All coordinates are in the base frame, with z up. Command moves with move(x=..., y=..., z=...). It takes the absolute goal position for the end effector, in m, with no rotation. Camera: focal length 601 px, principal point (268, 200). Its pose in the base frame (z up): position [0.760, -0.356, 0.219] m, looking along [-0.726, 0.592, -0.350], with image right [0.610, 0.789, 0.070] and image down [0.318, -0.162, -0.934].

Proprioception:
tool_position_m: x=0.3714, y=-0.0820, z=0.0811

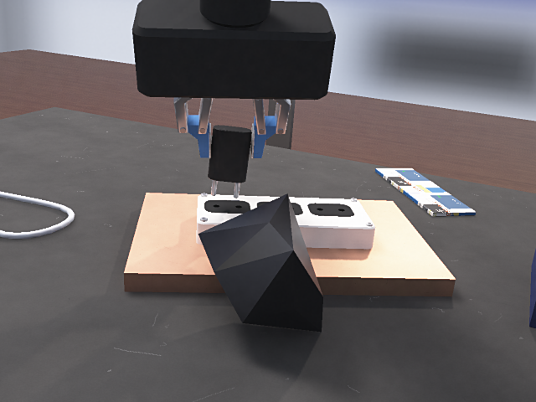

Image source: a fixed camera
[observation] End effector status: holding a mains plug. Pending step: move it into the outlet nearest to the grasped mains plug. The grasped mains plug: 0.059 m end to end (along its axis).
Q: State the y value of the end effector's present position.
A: -0.0820 m
